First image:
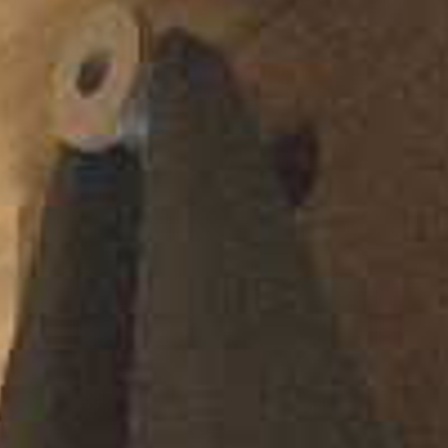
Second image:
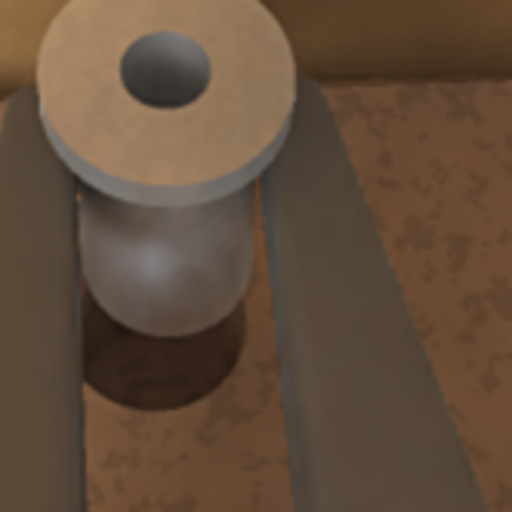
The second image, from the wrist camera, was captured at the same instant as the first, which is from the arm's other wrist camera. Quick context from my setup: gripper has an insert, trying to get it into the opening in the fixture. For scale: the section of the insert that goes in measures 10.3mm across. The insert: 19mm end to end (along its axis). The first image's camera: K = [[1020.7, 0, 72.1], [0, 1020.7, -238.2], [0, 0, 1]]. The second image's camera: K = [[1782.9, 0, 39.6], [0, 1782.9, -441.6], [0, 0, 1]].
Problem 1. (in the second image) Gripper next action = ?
Shift the insert 1 mm left. Then guide it straight in.

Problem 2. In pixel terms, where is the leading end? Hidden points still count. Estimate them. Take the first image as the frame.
(236, 134)

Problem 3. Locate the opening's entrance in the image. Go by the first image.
(278, 162)

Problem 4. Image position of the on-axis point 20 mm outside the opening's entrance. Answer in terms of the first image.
(131, 99)

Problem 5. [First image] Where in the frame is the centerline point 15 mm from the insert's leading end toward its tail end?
(123, 84)

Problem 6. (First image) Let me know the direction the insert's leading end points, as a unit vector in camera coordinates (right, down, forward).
[0.79, 0.47, 0.39]

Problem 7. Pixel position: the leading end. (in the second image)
(166, 254)

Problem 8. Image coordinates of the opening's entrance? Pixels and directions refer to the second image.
(152, 318)

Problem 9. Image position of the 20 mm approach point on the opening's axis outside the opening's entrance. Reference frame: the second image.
(146, 135)

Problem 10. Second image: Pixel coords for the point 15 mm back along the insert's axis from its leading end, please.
(165, 110)

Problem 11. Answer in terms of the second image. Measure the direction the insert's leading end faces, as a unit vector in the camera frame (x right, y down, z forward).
[0.05, 0.78, 0.63]

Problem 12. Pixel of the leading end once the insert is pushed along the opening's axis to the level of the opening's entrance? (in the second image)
(168, 312)

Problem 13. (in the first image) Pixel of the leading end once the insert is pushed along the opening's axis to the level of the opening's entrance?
(284, 155)

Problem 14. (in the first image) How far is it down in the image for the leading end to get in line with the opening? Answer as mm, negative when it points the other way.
1

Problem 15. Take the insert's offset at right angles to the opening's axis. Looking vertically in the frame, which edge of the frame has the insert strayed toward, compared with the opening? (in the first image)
The top edge
